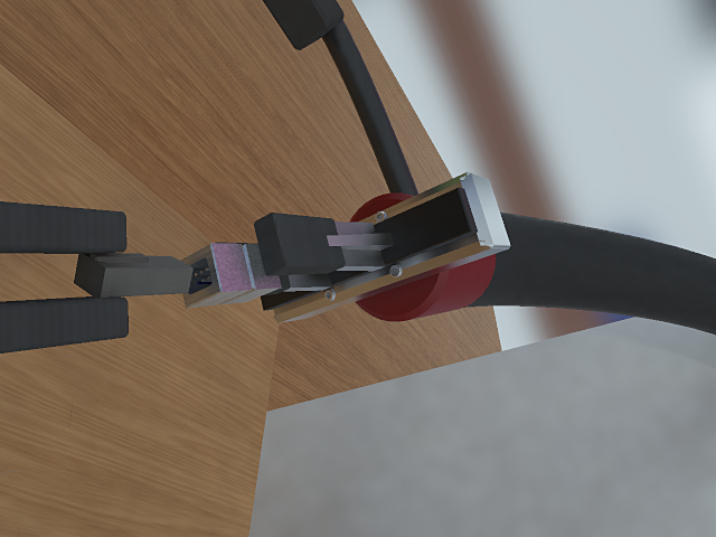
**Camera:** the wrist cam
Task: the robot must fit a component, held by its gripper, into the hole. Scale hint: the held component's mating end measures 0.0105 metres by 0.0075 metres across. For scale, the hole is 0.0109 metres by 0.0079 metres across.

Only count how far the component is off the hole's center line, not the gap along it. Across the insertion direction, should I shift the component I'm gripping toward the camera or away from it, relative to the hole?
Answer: I should shift it toward the camera.
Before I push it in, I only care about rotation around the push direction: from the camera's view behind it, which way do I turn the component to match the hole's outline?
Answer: Counterclockwise
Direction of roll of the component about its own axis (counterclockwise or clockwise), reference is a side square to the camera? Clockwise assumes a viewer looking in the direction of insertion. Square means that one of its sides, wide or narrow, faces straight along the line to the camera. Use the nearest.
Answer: clockwise
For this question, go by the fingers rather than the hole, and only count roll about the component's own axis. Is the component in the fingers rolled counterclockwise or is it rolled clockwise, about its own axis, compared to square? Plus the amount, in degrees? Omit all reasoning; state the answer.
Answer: clockwise, 20°
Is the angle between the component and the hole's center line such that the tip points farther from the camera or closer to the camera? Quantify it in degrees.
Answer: farther, 2°
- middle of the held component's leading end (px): [179, 274]
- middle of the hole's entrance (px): [197, 276]
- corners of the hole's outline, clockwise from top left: [183, 268], [206, 256], [212, 284], [188, 295]
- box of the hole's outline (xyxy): [183, 256, 212, 295]
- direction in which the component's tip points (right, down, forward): [0.55, 0.00, 0.84]
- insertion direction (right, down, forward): [0.57, -0.02, 0.82]
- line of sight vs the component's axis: 53°
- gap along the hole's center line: 3.6 mm
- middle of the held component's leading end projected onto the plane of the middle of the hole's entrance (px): [191, 274]
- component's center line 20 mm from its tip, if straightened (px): [107, 277]
